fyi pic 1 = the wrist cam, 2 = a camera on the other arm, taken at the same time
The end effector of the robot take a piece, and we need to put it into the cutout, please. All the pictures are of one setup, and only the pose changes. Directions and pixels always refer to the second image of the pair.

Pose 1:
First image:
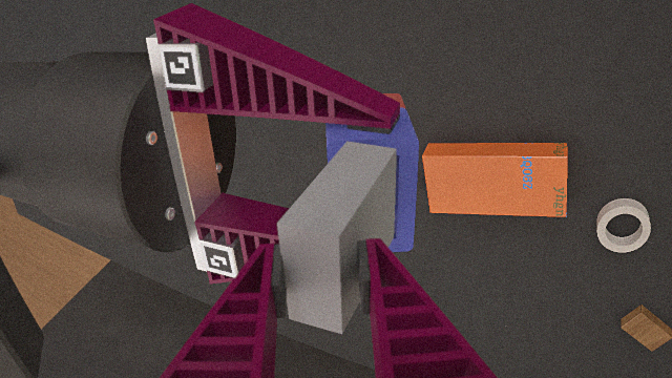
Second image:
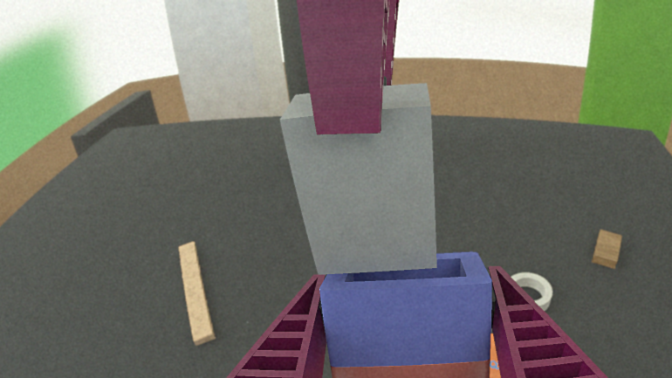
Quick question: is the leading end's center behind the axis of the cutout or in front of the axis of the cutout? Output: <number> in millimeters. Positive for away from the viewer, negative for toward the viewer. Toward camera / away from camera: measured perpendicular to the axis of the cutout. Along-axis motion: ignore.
-0.6

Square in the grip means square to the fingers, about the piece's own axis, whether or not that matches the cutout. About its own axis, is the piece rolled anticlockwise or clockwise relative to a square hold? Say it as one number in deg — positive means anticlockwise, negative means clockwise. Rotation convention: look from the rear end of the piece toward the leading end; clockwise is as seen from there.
0
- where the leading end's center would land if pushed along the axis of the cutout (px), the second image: (379, 272)

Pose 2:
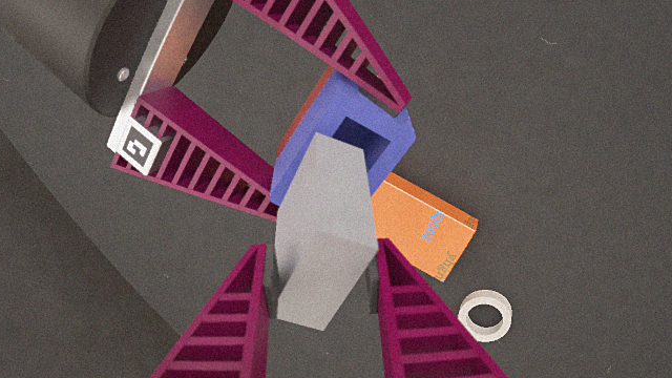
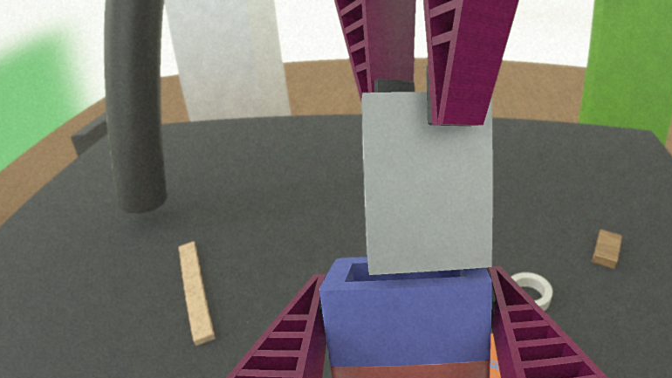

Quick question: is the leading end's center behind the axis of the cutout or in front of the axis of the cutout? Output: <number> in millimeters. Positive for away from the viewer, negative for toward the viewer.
-4.4

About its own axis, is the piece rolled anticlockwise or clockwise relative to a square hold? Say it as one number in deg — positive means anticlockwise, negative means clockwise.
-26
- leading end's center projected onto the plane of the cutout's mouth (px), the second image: (427, 273)
